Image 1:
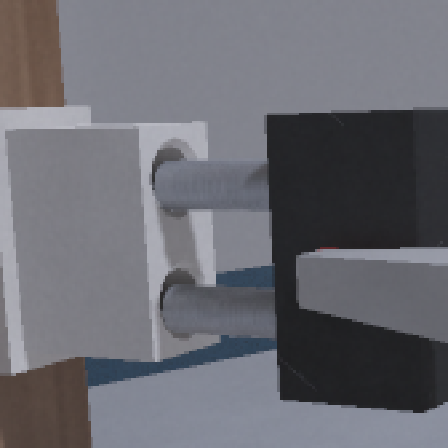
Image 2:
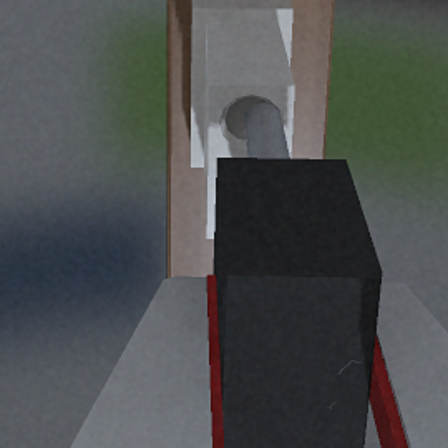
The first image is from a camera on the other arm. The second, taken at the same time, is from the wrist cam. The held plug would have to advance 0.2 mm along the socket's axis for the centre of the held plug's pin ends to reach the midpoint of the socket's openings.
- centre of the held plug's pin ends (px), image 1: (173, 247)
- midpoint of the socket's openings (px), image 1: (180, 240)
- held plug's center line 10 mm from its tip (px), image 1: (257, 249)
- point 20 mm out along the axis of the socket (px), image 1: (354, 245)
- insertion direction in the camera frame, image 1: [-0.88, -0.05, 0.46]
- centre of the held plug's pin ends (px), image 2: (260, 161)
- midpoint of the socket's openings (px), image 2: (249, 164)
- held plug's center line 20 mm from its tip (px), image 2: (279, 290)
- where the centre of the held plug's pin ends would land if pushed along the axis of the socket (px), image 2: (260, 160)
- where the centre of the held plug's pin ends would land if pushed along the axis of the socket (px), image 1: (172, 247)

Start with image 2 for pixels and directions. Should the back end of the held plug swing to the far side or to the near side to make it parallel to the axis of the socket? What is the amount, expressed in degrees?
0°

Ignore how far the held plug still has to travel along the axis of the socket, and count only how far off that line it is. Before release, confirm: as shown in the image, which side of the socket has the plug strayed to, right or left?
Right

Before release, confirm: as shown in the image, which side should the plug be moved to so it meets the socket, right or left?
Left

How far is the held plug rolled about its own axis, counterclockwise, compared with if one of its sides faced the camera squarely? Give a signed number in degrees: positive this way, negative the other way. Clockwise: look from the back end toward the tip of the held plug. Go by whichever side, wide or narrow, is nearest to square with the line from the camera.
-10
